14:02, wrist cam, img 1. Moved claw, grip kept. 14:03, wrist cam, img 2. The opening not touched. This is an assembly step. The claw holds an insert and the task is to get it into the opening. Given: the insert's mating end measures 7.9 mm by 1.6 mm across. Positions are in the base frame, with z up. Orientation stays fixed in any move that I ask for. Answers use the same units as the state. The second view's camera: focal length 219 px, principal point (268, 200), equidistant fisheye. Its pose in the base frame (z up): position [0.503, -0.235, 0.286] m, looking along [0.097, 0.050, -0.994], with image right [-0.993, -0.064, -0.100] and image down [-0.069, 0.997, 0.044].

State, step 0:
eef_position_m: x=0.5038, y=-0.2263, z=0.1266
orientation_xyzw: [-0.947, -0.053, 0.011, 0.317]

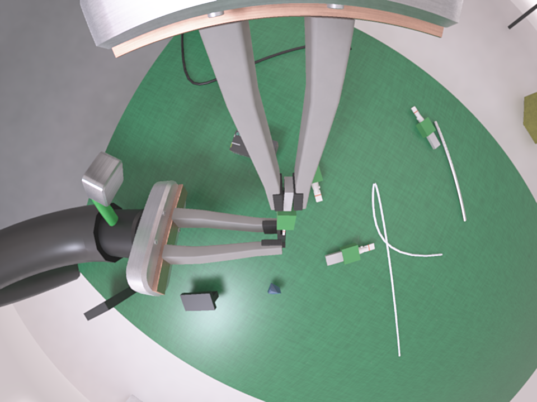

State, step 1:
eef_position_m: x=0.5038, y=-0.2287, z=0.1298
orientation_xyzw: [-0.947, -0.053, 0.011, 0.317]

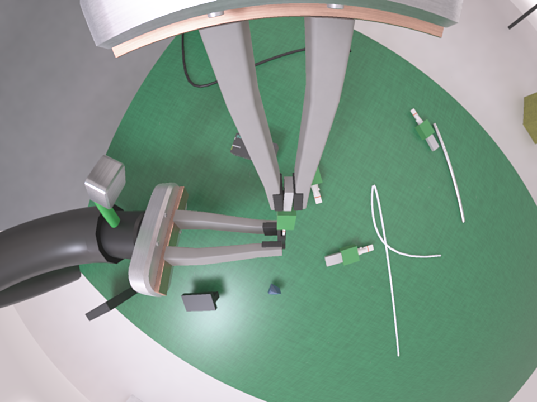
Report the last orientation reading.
[-0.947, -0.053, 0.011, 0.317]
